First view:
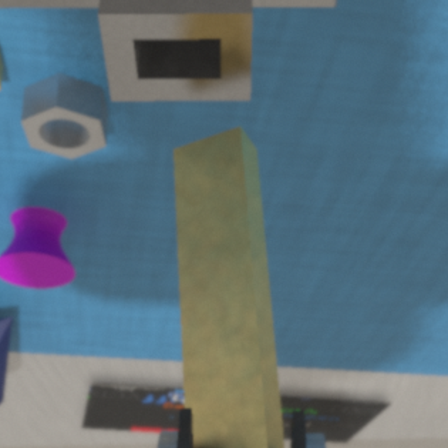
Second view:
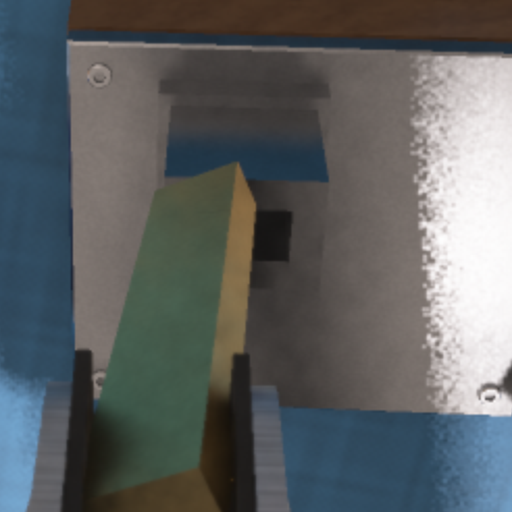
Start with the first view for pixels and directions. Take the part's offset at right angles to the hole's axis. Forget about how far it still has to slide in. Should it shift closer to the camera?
Yes

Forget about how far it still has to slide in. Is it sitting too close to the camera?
No

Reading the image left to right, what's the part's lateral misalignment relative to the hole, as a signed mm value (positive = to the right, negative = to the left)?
+6 mm

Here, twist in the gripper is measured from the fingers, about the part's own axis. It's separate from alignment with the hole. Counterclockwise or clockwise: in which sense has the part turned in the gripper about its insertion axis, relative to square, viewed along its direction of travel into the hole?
Counterclockwise

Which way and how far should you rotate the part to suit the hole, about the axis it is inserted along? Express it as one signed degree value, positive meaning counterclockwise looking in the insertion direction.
-24°

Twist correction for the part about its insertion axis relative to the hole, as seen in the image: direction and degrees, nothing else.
clockwise 24°

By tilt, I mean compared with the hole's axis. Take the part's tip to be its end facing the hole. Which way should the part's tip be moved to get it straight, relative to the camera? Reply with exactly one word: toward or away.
away

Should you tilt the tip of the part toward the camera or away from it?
away

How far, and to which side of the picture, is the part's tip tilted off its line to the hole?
4° to the left
